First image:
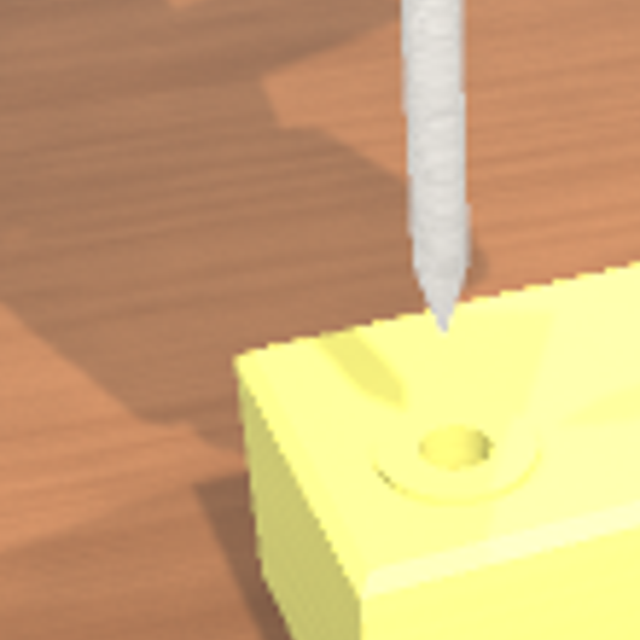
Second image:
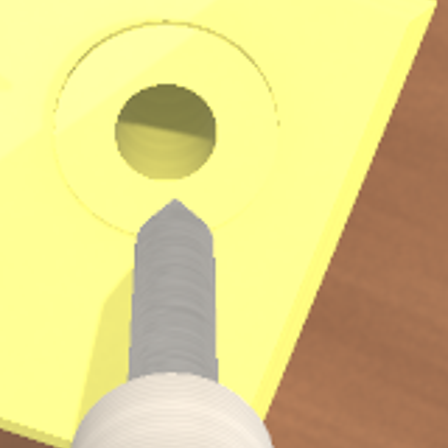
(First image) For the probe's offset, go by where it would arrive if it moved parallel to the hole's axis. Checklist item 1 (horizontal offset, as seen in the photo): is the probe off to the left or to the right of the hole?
Left
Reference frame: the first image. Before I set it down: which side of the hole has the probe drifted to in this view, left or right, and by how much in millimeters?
Left, 0.8 millimeters
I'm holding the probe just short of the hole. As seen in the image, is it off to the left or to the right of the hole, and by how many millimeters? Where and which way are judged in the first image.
To the left, 0.8 mm
